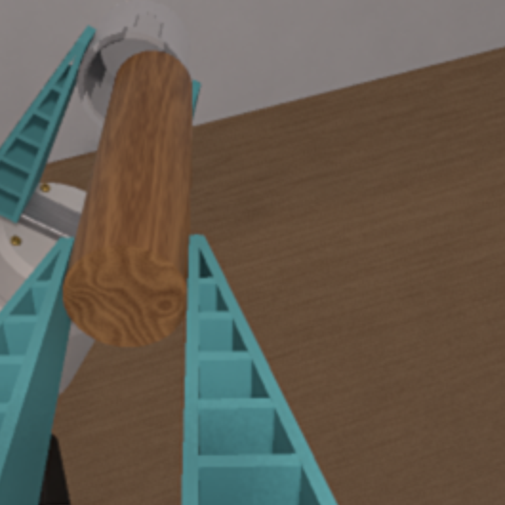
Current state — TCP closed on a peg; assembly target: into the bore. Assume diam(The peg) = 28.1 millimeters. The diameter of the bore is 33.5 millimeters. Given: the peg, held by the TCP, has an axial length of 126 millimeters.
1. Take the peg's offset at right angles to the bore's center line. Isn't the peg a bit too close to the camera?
Yes
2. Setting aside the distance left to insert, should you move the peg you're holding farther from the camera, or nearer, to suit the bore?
Farther
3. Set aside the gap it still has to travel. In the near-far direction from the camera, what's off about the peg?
It's too near the camera.
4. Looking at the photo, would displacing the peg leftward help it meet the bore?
Yes
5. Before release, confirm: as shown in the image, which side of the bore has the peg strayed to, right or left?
Right
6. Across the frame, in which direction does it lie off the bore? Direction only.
right
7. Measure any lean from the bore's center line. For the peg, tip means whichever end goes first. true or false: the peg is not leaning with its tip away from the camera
true
